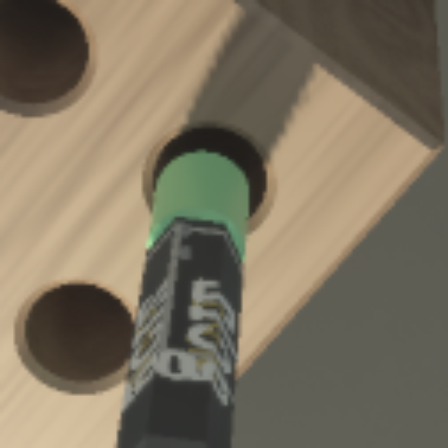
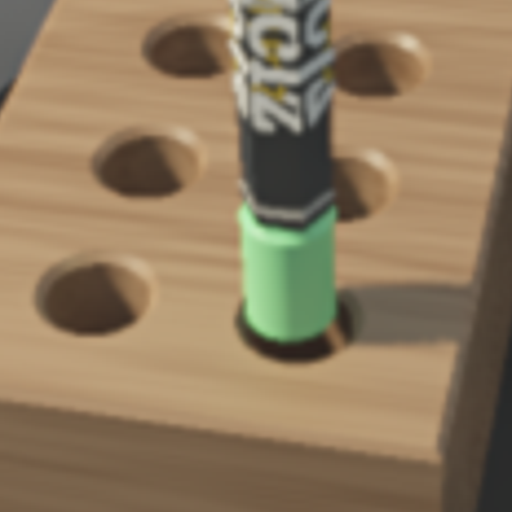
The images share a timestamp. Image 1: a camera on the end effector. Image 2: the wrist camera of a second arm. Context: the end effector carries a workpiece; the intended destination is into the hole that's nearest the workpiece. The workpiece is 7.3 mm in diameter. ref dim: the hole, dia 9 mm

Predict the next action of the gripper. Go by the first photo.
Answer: It's lined up and straight, so guide it straight in.
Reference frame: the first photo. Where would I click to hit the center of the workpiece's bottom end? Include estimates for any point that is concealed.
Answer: (203, 189)
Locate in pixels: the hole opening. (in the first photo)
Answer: (209, 183)
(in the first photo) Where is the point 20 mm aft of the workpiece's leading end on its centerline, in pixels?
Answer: (190, 304)
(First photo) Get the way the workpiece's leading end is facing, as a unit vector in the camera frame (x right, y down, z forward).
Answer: [-0.01, -0.46, 0.89]
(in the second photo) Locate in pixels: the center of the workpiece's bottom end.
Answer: (291, 315)
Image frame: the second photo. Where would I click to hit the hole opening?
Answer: (299, 319)
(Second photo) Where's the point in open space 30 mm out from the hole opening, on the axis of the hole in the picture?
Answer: (288, 18)
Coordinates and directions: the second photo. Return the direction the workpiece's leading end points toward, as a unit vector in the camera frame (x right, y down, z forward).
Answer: [0.05, 0.67, 0.74]
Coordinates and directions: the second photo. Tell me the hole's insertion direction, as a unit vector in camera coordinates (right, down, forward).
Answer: [0.05, 0.68, 0.73]
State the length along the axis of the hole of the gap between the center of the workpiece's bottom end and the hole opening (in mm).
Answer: 0.2
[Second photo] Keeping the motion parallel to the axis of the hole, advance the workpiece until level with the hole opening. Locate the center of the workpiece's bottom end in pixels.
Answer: (291, 317)
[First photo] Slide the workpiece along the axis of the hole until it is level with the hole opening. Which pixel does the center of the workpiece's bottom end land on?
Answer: (203, 188)
